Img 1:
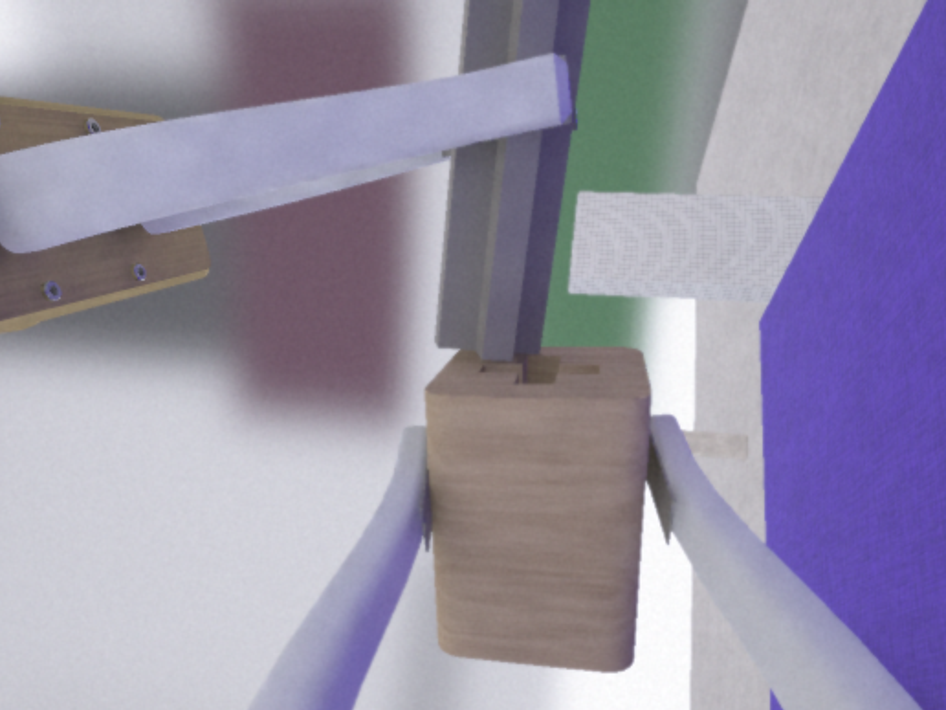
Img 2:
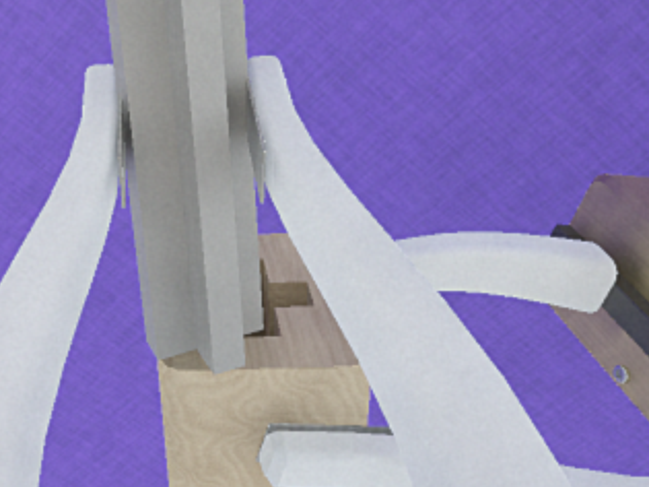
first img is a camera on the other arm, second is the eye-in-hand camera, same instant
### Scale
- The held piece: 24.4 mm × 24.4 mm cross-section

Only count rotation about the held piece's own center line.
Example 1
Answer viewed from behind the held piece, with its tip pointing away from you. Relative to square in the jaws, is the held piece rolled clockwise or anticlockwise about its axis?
Anticlockwise
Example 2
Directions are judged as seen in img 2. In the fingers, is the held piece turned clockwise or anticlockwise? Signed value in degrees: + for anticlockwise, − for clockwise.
+20
